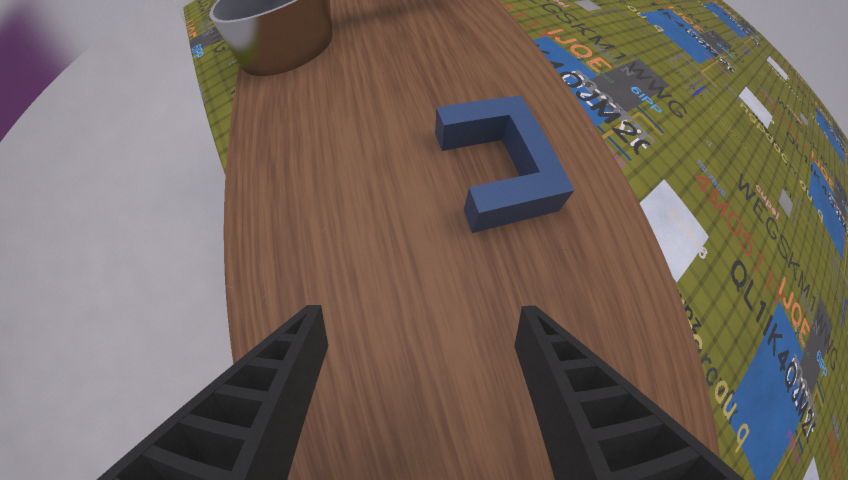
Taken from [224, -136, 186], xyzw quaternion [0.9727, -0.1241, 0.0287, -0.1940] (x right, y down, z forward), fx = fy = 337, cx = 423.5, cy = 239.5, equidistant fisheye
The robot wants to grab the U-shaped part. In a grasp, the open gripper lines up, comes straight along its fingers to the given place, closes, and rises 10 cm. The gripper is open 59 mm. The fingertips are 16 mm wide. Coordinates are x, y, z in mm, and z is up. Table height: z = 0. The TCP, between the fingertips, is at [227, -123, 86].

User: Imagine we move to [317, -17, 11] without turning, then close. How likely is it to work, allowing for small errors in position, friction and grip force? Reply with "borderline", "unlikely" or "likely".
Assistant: likely

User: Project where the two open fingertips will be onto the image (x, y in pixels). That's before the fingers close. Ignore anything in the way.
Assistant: [468, 148] and [552, 153]

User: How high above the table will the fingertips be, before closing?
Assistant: 11 mm
